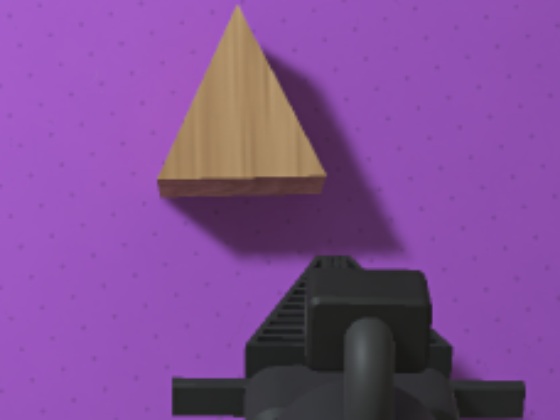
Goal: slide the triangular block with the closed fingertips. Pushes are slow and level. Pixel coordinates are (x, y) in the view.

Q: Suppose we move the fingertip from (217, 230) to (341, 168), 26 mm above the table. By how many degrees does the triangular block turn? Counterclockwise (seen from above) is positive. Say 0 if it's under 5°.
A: 17

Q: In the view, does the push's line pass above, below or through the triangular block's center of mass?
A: Below it

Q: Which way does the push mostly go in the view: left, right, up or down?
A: right
